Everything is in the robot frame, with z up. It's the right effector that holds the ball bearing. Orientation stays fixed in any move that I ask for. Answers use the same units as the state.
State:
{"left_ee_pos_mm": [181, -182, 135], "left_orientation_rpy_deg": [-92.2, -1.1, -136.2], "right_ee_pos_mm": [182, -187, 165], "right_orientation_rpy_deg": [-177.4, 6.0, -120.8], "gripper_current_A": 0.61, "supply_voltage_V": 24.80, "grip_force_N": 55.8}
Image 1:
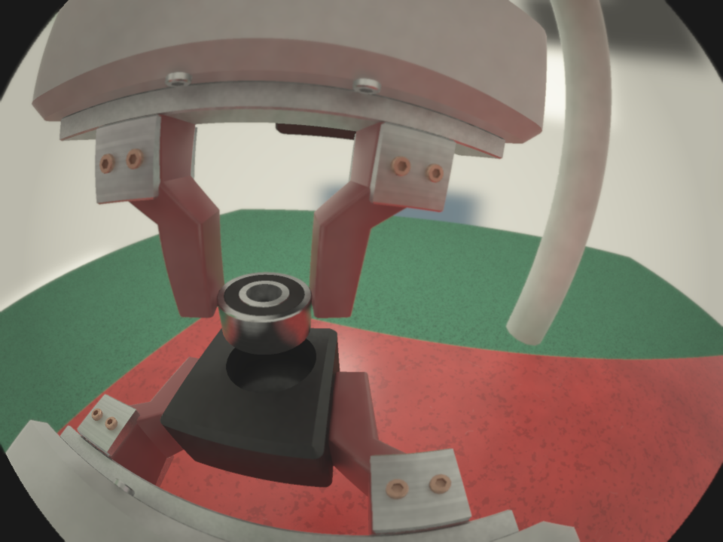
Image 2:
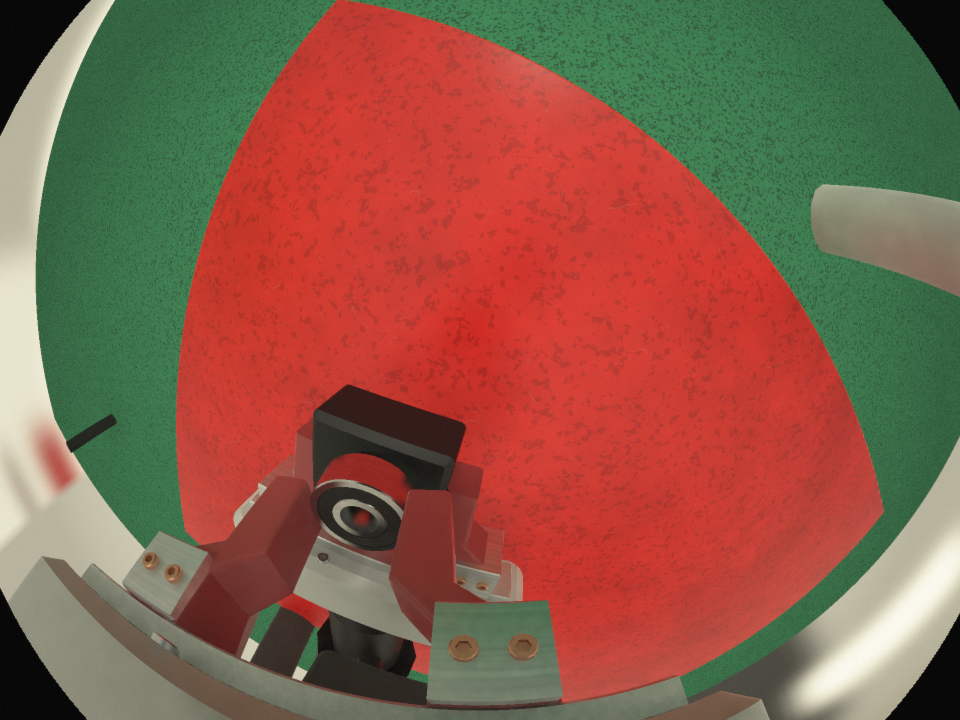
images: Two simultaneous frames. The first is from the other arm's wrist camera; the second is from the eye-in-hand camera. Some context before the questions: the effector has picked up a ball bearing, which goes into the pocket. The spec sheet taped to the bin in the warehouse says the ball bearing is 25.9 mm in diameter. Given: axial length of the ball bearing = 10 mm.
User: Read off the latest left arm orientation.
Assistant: [-92.2, -1.1, -136.2]

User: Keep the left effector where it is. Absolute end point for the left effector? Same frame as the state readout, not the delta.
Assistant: [181, -182, 135]
